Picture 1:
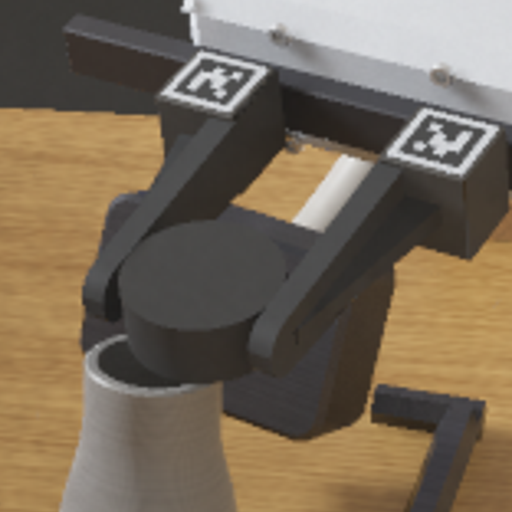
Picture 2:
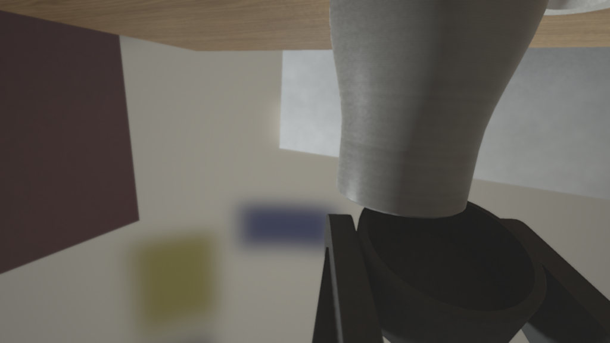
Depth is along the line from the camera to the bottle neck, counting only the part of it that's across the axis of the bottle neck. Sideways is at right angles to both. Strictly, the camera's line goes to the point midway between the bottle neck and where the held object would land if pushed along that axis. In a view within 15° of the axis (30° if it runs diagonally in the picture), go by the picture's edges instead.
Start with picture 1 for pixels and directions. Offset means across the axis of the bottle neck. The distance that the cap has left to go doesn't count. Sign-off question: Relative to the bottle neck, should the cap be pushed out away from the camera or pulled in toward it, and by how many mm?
In toward the camera, 6 mm

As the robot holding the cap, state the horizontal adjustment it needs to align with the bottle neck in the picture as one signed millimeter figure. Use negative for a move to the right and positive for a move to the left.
+10 mm

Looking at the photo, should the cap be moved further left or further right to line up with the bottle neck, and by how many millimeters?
Further left, 10 mm

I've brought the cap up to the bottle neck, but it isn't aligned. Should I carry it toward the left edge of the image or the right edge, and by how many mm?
The left edge, 10 mm

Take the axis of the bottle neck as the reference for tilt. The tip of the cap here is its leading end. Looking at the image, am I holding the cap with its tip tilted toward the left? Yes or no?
No

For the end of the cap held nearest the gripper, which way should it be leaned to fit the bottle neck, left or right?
right

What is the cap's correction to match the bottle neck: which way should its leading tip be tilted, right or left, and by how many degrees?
Left, 8 degrees

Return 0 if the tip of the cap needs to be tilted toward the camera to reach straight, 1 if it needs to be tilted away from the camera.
0

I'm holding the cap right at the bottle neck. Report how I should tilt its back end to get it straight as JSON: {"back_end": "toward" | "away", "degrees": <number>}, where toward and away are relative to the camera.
{"back_end": "away", "degrees": 16}
